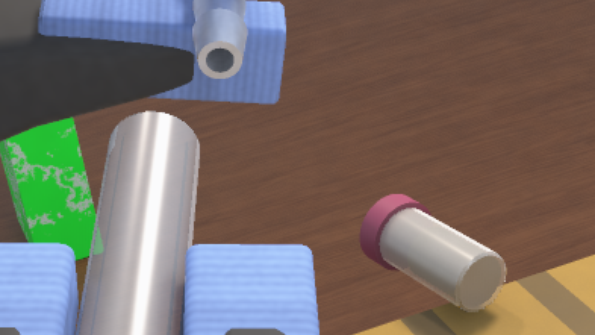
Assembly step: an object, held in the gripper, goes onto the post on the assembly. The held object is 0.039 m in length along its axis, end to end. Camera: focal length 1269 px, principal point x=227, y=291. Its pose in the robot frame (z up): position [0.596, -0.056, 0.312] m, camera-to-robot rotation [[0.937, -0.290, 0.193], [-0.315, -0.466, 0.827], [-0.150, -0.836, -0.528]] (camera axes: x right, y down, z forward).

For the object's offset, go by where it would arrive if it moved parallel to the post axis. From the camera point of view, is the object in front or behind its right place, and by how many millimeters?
In front, 0.9 mm
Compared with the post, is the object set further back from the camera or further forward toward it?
Further forward
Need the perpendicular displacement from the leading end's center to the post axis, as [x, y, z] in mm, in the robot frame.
[6.1, -1.8, -2.1]
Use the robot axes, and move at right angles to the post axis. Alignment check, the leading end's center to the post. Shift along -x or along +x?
+x
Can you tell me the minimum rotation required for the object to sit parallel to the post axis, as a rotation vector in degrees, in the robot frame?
[0, -1, 2]
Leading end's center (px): x=154, y=147
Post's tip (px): x=220, y=60
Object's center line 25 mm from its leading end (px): x=131, y=323
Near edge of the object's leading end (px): x=154, y=109
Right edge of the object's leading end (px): x=200, y=150
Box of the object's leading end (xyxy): [109, 109, 199, 183]
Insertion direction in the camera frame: [-0.01, -0.68, 0.73]
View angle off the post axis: 32 degrees
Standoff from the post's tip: 17.6 mm
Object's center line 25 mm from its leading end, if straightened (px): x=144, y=323
